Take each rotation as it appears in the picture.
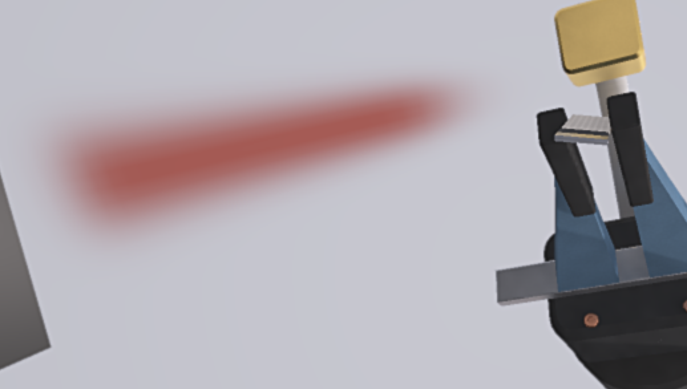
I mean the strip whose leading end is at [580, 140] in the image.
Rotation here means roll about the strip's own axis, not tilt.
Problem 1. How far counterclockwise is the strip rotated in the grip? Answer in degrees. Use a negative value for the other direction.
-17
